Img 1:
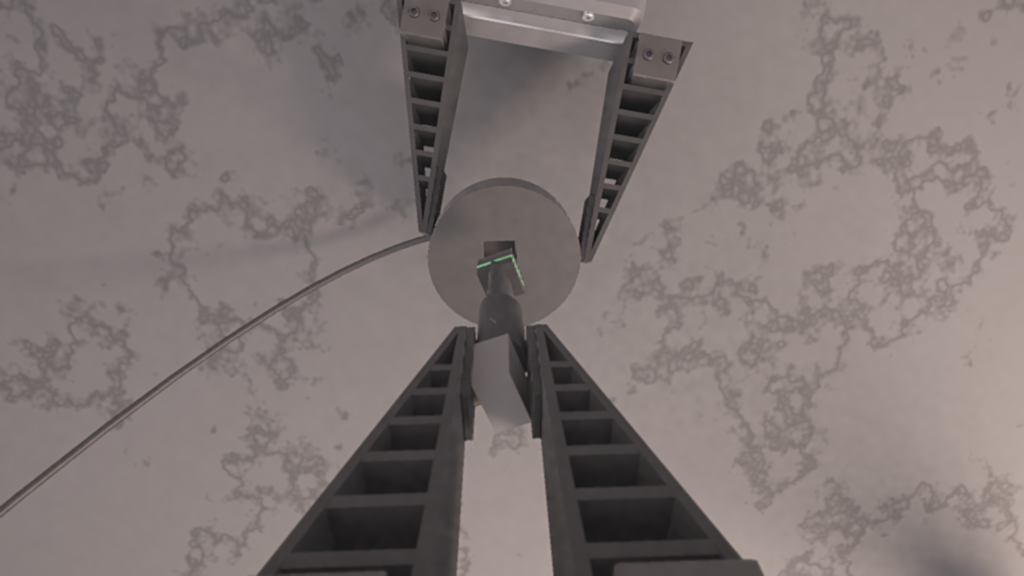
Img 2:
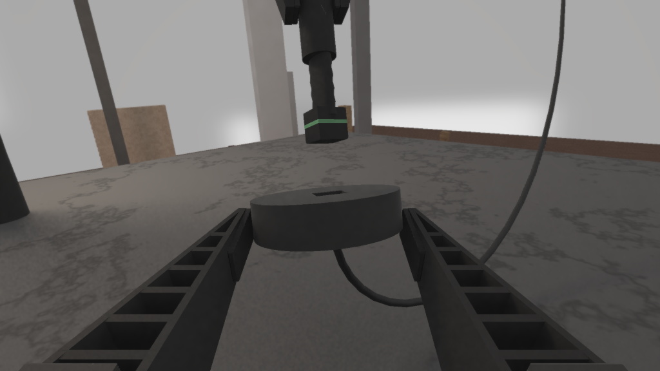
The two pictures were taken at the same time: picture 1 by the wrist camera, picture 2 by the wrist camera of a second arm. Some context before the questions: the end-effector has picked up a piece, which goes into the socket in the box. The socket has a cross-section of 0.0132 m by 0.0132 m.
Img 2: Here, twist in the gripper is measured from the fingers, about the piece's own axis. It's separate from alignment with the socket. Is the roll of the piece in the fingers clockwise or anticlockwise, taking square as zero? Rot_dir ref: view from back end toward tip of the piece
anticlockwise
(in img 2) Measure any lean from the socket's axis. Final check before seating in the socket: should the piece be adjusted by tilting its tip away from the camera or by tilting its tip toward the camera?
It should be adjusted by tilting its tip 3° away from the camera.
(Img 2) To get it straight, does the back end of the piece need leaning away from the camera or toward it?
Toward the camera
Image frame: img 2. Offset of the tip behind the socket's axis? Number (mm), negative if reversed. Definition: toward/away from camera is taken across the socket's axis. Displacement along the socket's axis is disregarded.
-3.2
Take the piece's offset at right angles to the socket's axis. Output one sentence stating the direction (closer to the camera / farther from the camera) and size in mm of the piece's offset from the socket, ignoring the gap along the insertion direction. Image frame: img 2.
The piece is 3.2 mm closer to the camera.
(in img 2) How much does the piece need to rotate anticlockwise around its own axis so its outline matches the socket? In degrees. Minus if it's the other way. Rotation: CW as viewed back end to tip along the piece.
-18
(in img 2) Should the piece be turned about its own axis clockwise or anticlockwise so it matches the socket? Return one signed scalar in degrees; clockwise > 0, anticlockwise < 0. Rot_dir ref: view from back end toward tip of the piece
+18
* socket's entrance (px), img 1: [500, 256]
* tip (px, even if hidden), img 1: [500, 268]
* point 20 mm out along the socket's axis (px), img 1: [500, 275]
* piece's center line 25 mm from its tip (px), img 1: [501, 301]
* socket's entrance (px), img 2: [330, 193]
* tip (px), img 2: [326, 141]
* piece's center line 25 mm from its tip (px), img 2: [321, 79]
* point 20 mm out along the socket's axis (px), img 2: [325, 145]
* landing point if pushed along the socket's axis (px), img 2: [331, 193]
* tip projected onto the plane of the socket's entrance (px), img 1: [500, 248]
